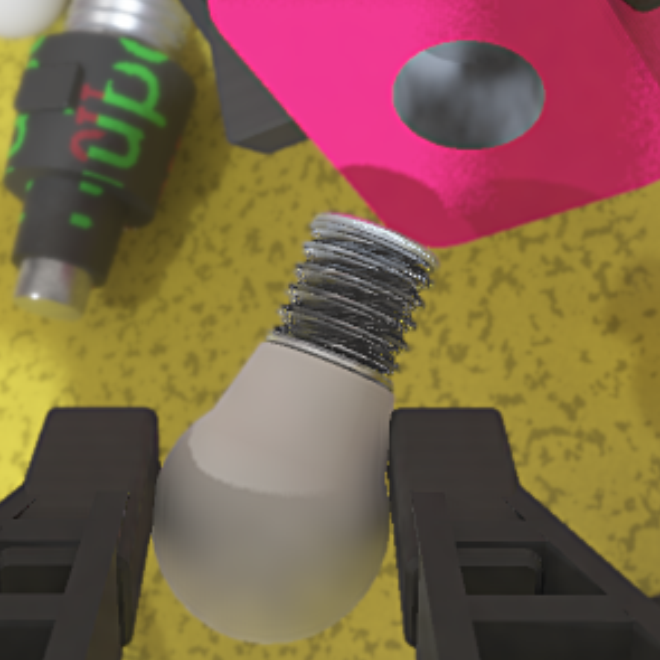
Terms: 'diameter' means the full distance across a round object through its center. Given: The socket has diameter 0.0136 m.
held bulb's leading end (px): (378, 238)
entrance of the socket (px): (467, 97)
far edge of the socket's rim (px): (463, 149)
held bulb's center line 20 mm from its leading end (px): (292, 461)
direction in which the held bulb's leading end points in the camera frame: [0.37, -0.90, 0.25]
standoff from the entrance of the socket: 13.3 mm
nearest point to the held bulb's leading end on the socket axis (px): (465, 208)
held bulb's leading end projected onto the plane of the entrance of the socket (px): (387, 128)
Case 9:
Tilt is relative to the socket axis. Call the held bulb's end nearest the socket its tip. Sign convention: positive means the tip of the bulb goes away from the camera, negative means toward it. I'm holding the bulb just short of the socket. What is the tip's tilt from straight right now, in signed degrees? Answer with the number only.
-28
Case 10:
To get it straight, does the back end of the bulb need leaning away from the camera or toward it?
Toward the camera
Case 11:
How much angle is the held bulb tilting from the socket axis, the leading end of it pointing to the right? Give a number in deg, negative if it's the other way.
+17
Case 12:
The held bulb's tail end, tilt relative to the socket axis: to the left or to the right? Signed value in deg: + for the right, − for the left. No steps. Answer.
-17
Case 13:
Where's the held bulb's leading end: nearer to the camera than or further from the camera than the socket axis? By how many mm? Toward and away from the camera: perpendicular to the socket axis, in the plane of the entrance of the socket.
further, 4.5 mm
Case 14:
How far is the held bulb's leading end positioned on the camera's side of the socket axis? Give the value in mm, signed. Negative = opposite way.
-4.5
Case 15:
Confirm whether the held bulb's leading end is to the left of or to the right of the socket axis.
left
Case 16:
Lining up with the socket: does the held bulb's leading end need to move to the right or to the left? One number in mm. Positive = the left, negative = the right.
-7.1
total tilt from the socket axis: 32°
